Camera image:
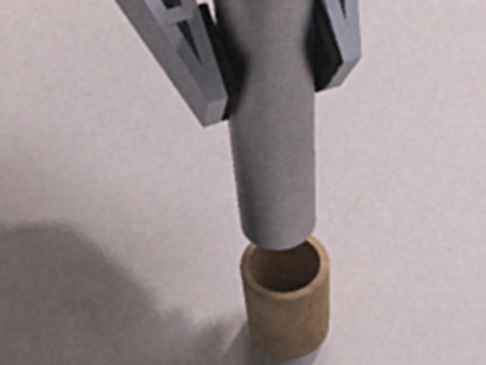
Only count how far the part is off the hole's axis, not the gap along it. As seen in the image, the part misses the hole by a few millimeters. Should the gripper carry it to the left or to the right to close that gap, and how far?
To the right, 0.8 mm
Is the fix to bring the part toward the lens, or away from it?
Toward the lens, 1.1 mm.
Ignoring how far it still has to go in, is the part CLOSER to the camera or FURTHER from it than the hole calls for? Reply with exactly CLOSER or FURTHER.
FURTHER
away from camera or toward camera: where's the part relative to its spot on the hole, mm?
away from camera, 1.1 mm
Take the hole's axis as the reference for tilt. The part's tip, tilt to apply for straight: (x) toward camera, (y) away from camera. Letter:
y
